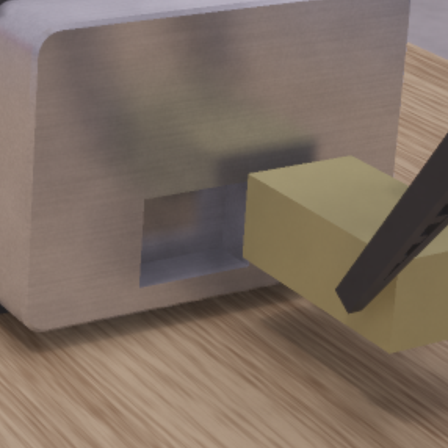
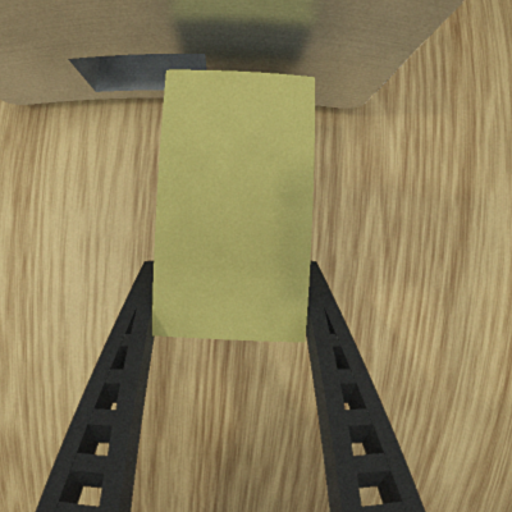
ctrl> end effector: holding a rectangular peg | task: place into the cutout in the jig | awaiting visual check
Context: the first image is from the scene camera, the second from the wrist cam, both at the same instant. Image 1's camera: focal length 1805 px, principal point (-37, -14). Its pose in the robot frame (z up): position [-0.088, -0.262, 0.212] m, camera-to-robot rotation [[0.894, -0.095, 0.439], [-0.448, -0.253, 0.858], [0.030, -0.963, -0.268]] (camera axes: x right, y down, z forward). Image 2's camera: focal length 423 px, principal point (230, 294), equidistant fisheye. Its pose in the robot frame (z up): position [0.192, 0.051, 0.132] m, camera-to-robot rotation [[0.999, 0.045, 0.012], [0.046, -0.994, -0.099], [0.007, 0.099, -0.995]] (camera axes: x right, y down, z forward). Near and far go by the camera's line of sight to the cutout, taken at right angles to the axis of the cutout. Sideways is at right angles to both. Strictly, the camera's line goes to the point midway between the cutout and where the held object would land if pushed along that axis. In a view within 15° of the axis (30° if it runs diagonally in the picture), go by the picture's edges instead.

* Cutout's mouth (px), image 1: (197, 233)
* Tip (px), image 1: (297, 205)
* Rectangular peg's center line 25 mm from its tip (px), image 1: (357, 241)
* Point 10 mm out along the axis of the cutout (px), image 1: (219, 248)
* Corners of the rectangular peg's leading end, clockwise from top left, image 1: (248, 173), (351, 155), (344, 236), (242, 257)
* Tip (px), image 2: (239, 90)
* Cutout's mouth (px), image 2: (143, 73)
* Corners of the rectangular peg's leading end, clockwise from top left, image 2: (166, 70), (315, 77), (299, 109), (178, 104)
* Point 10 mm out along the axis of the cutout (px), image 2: (139, 107)
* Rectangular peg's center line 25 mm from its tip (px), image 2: (235, 187)
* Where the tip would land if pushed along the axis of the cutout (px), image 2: (240, 65)
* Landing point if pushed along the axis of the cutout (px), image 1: (281, 196)

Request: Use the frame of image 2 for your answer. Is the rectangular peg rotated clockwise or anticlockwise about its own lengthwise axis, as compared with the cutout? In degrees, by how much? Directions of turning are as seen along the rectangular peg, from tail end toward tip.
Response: 0 degrees

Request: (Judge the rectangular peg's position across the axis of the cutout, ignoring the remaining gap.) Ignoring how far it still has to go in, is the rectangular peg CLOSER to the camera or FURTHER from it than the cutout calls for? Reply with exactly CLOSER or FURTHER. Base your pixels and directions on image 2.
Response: CLOSER

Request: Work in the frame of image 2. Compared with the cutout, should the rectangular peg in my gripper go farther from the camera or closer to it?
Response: It should go farther from the camera.

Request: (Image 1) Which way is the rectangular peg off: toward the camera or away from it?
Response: Away from the camera, 18 mm.

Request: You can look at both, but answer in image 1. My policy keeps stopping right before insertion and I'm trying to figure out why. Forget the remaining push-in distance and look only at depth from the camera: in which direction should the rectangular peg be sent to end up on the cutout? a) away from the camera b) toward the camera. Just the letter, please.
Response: b
